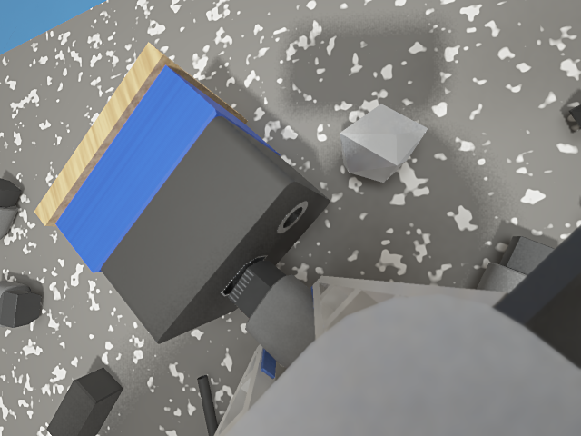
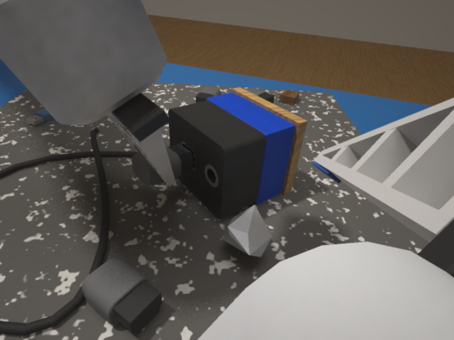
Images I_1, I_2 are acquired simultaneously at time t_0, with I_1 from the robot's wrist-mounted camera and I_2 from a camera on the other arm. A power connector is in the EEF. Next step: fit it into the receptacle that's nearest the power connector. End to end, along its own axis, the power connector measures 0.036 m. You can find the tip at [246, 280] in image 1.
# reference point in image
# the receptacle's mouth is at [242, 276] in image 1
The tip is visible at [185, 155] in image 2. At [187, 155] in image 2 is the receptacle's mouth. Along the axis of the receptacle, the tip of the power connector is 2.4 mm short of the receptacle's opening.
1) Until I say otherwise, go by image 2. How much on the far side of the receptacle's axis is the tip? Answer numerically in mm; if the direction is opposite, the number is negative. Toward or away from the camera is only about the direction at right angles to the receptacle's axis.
-0.1
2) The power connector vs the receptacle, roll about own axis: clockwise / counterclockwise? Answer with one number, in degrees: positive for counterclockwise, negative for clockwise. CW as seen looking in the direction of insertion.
0
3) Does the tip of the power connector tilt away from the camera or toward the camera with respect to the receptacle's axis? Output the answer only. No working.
away
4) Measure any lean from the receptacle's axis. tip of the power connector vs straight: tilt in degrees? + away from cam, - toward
+8°
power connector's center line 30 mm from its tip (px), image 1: [304, 333]
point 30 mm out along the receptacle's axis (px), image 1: [296, 333]
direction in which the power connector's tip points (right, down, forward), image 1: [-0.74, -0.56, 0.36]
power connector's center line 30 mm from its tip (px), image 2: [149, 167]
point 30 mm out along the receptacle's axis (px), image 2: [150, 167]
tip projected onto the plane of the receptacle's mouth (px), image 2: [187, 155]
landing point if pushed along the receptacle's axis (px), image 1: [242, 276]
